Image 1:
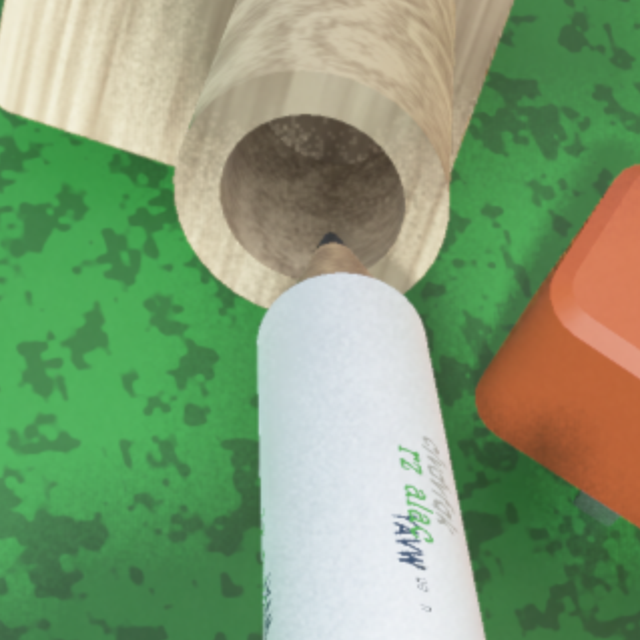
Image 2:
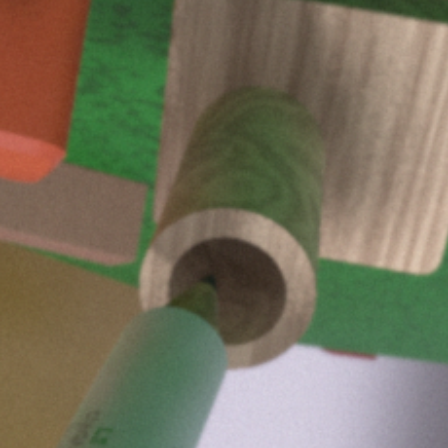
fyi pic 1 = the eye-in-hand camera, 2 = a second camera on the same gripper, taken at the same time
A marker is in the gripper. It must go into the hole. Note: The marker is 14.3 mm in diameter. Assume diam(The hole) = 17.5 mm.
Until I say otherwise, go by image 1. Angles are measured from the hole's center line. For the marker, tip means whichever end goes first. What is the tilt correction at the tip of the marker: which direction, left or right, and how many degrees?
Right, 7°
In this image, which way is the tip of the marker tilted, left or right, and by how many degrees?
Left, 7 degrees
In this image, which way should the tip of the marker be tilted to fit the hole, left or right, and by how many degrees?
Right, 7 degrees
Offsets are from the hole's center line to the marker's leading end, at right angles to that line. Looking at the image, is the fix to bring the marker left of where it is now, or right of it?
The fix is to bring it left.
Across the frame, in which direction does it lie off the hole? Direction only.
right
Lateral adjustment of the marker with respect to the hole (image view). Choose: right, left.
Left
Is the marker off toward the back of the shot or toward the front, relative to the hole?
Toward the back
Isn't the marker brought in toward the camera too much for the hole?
No
